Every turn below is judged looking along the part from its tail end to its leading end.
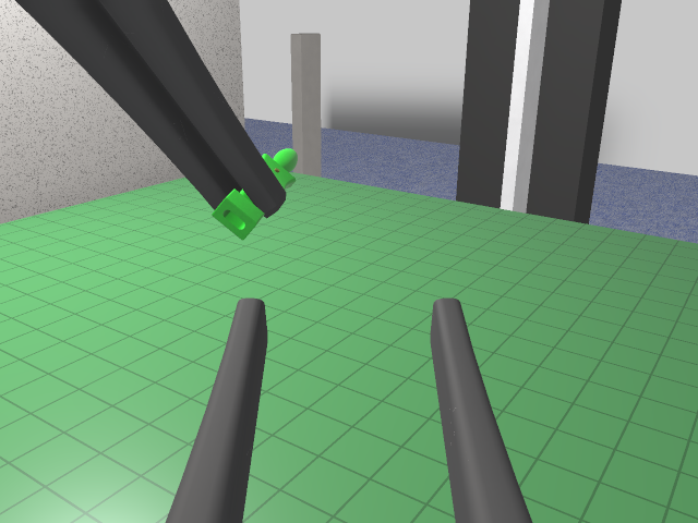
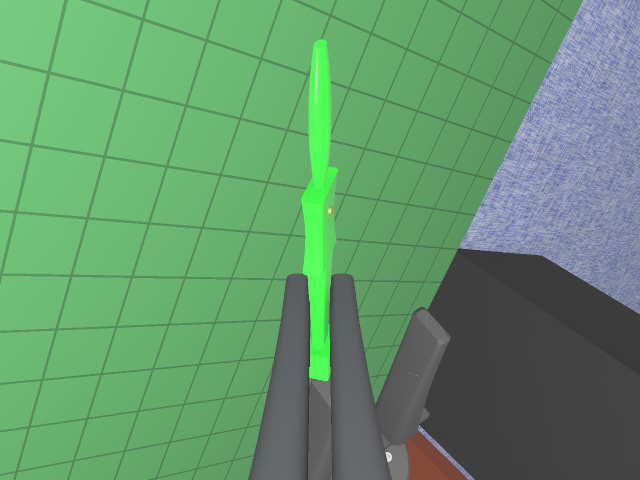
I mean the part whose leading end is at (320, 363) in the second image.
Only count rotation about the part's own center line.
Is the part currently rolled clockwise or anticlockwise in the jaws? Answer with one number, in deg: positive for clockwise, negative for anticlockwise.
14.3
